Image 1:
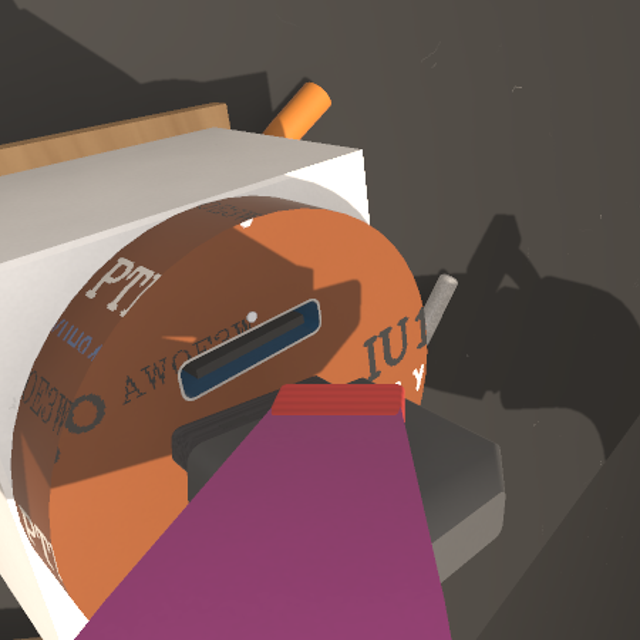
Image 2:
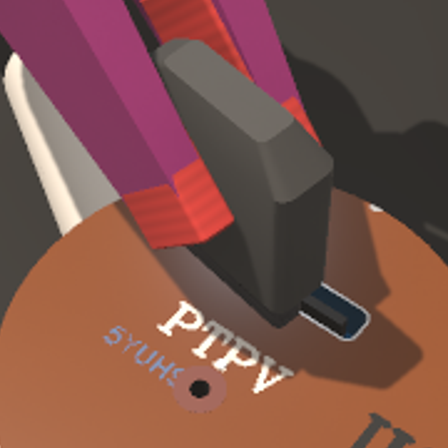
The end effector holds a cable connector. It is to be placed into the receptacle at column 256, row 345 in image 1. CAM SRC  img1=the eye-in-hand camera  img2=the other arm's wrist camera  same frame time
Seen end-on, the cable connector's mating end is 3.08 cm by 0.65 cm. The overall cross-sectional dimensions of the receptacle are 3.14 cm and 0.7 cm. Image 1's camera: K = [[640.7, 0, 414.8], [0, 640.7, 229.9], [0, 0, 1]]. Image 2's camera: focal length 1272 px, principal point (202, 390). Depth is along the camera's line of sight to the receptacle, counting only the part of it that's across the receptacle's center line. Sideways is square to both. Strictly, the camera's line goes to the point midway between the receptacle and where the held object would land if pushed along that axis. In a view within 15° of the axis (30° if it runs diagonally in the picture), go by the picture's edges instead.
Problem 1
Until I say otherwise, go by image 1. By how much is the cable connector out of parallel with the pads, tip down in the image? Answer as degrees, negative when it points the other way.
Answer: -4.1

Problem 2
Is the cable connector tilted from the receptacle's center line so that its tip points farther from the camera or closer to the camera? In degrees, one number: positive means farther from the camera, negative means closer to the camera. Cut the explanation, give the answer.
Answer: 0.8

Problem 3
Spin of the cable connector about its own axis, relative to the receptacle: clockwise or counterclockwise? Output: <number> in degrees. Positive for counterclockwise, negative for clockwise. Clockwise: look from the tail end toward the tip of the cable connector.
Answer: -10.5

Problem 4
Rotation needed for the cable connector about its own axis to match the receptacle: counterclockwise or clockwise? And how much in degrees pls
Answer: counterclockwise, 10.5 degrees

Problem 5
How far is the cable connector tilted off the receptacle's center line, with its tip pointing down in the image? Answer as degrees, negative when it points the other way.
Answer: -1.0

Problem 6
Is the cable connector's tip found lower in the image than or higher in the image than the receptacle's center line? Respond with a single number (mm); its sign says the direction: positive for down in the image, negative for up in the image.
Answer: 11.0

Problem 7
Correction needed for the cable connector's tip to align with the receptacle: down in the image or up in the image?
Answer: up

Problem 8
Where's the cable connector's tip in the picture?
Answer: (252, 414)

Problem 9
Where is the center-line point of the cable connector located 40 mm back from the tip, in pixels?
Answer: (416, 523)

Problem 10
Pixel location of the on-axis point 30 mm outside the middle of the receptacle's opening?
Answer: (367, 401)

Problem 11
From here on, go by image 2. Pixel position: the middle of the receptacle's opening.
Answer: (291, 285)

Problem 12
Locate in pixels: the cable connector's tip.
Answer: (232, 269)

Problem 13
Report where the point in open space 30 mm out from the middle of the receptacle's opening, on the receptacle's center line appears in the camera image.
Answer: (298, 186)

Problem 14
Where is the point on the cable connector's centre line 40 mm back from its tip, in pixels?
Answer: (228, 120)

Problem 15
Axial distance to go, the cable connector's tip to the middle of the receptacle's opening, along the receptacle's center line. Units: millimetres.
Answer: 7.6 mm

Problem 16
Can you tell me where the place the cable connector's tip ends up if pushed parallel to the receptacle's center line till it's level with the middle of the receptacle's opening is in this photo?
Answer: (232, 291)

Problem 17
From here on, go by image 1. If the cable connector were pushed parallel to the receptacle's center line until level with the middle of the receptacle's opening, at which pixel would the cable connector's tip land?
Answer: (228, 399)
